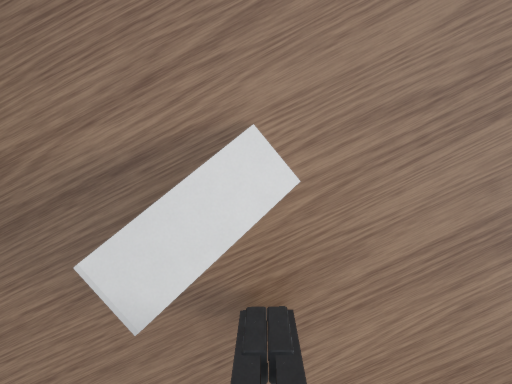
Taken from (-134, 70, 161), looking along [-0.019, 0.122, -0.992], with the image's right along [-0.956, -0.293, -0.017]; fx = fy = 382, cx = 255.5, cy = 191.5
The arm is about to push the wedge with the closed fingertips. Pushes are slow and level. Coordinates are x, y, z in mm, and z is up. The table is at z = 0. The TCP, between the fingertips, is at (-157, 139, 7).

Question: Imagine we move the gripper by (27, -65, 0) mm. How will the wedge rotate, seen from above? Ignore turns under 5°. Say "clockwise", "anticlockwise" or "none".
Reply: anticlockwise

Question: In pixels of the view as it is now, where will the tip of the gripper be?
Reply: (250, 152)

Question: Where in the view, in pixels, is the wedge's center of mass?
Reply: (182, 232)

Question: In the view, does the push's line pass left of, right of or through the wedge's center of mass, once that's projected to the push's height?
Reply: Right of it

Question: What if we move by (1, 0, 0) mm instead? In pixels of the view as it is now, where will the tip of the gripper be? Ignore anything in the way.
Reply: (263, 318)

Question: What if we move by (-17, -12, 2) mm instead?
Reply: (314, 307)

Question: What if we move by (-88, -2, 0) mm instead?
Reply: (465, 375)
